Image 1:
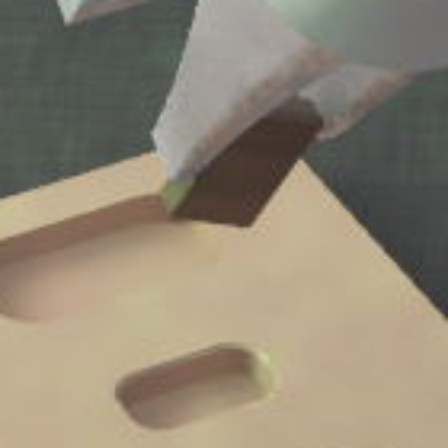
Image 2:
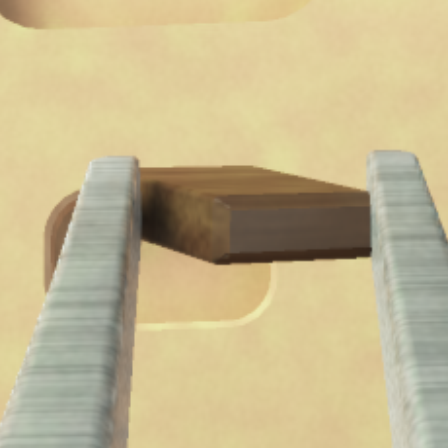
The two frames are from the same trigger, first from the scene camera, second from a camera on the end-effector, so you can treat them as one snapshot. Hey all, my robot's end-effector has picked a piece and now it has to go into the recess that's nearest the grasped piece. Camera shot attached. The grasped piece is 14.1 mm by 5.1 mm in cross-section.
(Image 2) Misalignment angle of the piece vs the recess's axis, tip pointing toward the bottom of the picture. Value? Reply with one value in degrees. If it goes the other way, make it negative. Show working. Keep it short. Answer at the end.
Tip at [177, 195]
20 mm back along its center line: [292, 226]
If it were straight, that would be at [166, 168]
The difference has a component of 54.4 px toward the bottom of the picture
At about 13.43 px/mm, that's 54.4 / 13.43 = 4.1 mm
Its back end leans asin(4.1 / 20) = 12° that way, so its tip points toward the top of the picture
Answer: -12

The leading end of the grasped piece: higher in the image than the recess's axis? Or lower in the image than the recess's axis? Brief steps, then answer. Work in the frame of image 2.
Tip at [177, 195], recess at [160, 256]
Gap along the axis ≈ 26.9 mm
Pushed straight in, it lands at [188, 223]
Its miss has a component of 33.1 px toward the top of the picture
Scale that way ≈ 10.35 px/mm
Offset = 33.1 / 10.35 = 3.2 mm
Answer: higher

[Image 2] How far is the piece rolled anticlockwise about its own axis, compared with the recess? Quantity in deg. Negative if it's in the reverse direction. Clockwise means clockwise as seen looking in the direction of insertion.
-1
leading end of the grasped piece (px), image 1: [201, 214]
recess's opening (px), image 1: [197, 385]
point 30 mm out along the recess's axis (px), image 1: [191, 214]
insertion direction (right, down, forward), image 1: [0.10, 0.78, 0.62]
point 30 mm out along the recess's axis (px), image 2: [142, 230]
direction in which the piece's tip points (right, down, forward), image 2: [-0.46, 0.07, 0.89]
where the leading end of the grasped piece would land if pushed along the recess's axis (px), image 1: [206, 367]

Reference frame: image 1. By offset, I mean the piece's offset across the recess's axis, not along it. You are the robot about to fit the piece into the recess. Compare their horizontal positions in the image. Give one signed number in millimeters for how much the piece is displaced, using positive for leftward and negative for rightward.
-1.3 mm
